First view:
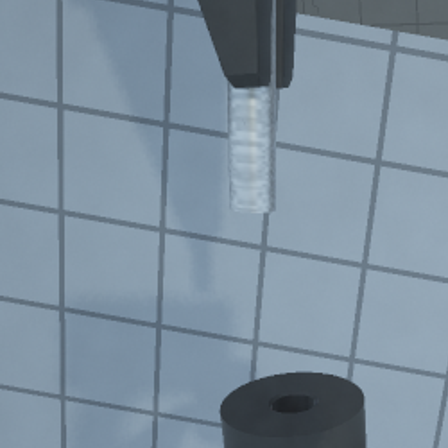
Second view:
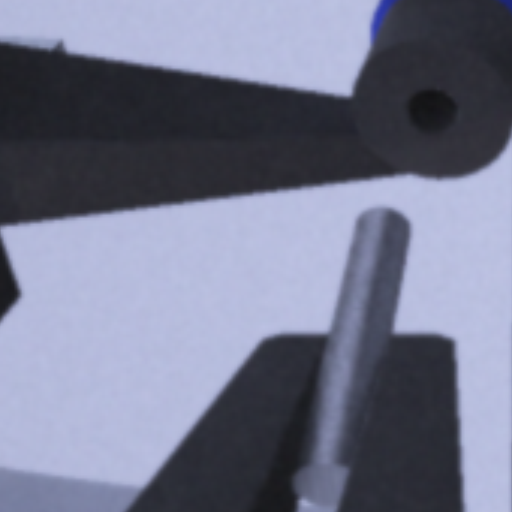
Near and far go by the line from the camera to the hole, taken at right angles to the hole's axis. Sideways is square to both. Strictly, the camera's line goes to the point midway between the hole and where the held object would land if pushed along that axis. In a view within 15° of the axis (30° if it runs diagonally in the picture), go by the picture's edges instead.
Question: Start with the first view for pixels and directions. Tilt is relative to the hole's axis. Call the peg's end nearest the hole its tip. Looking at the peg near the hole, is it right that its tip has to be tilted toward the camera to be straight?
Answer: No

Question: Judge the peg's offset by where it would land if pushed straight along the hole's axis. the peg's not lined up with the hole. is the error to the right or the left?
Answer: to the left

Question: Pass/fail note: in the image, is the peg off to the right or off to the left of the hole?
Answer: Off to the left

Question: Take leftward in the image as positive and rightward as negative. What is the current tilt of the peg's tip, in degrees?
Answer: 4.5°

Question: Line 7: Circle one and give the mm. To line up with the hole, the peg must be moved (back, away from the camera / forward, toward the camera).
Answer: Forward, toward the camera, 1.0 mm

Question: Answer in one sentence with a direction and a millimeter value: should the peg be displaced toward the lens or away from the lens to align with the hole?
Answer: It should be displaced 1.0 mm toward the lens.

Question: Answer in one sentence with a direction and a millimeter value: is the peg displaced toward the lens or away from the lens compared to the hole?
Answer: It is displaced 1.0 mm away from the lens.
